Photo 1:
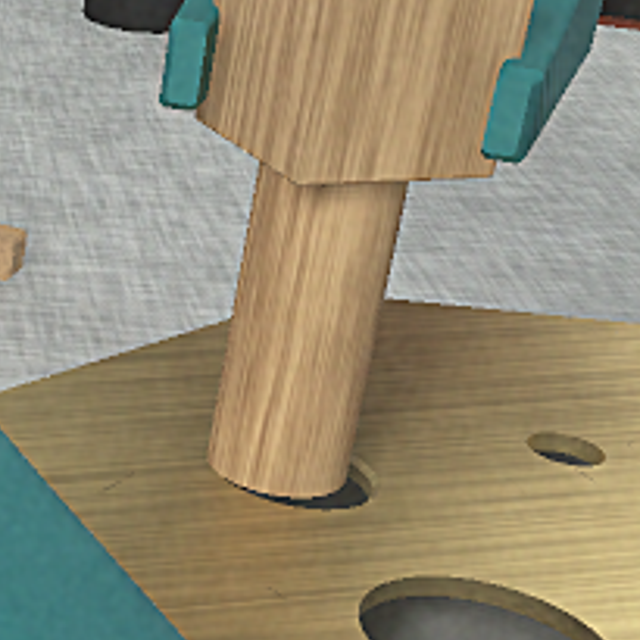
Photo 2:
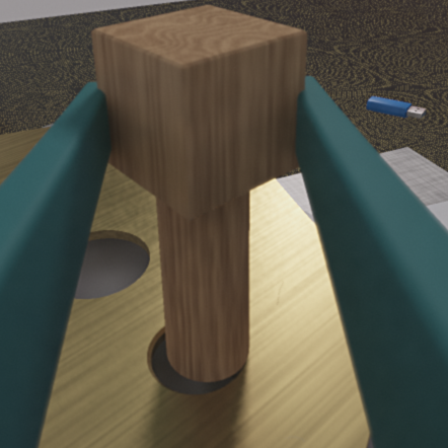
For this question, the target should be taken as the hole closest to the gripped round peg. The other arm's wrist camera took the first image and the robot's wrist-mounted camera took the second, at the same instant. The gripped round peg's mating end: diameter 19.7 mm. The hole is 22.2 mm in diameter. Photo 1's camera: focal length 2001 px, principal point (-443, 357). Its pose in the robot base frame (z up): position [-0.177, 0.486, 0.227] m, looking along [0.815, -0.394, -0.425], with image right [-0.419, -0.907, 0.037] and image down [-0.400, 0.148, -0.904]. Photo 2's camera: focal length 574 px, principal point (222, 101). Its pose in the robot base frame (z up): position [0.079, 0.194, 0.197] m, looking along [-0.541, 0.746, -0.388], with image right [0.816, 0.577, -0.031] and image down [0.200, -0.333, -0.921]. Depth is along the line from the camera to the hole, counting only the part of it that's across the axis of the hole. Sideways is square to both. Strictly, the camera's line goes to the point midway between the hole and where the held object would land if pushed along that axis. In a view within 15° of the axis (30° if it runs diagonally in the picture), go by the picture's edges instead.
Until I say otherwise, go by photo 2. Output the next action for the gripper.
Shift the gripped round peg 3 mm to the left. Then slide it straight in.

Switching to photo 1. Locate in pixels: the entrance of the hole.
(294, 469)

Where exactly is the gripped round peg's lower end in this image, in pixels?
(275, 465)

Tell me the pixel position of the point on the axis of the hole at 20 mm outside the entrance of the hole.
(321, 347)

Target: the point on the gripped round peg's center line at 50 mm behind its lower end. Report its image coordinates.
(338, 144)

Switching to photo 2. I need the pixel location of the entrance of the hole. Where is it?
(197, 351)

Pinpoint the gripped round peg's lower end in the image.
(208, 347)

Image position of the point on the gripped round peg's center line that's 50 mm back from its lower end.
(202, 162)

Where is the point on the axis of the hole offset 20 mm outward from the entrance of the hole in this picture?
(193, 284)

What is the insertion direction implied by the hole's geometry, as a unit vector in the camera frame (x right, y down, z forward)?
[0.03, 0.92, 0.39]

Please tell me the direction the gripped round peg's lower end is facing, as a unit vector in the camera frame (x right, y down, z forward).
[0.02, 0.92, 0.39]

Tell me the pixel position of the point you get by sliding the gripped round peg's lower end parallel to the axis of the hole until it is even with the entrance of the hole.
(208, 348)

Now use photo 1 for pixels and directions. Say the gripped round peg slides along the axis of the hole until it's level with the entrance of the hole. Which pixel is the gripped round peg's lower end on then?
(275, 467)

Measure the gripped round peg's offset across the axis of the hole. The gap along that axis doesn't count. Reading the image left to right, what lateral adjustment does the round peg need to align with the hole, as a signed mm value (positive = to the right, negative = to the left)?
+3 mm

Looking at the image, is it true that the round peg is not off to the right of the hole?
Yes
